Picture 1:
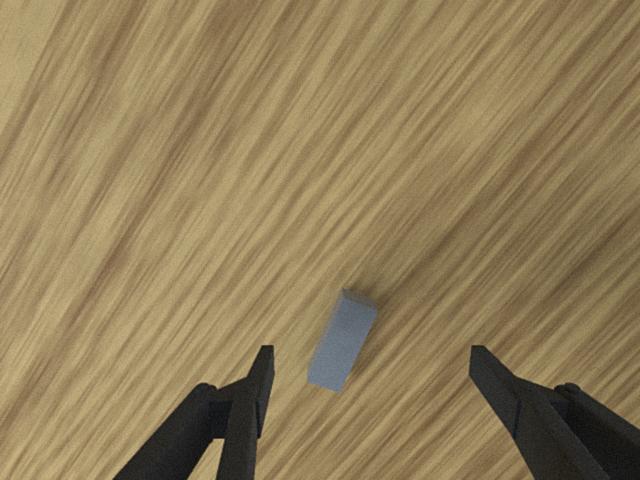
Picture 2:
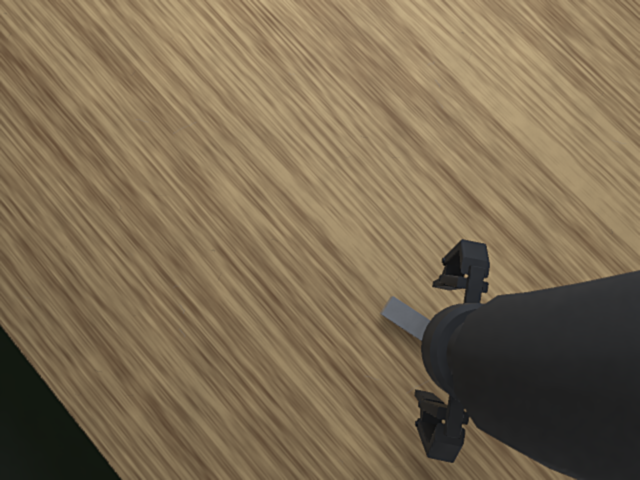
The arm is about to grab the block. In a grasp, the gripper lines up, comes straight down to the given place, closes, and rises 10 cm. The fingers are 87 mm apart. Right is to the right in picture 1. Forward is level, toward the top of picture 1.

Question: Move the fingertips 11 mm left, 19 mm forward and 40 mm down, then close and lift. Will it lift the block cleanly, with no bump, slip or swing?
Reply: No.

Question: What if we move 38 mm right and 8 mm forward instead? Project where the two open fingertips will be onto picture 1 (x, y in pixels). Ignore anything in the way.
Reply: (360, 344) and (558, 344)

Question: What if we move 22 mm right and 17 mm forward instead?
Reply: (324, 324) and (525, 324)

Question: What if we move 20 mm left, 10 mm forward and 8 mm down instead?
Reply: (233, 331) and (422, 331)

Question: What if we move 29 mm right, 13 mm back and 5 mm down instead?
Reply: (337, 378) and (523, 378)
